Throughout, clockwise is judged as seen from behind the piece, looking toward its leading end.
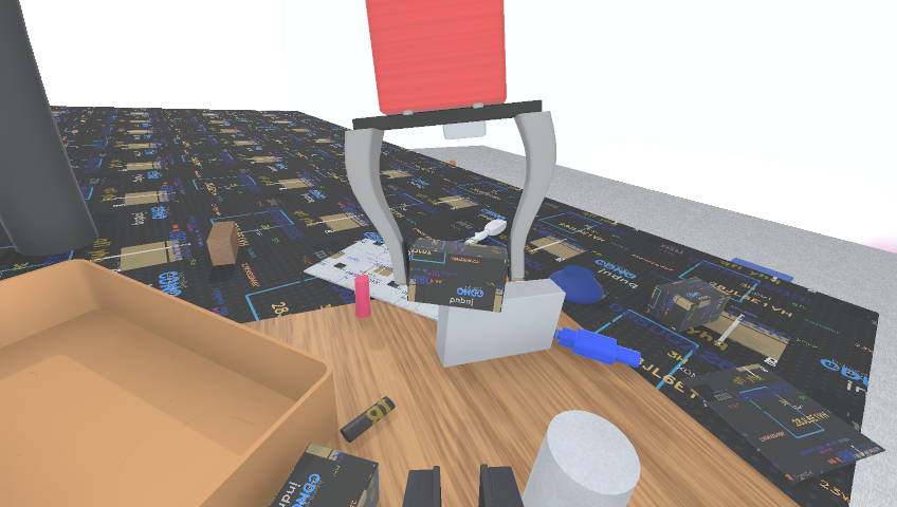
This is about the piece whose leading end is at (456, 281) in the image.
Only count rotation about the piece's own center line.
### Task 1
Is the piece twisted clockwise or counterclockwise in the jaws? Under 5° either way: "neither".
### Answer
Counterclockwise
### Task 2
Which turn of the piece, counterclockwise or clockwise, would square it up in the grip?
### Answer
Clockwise
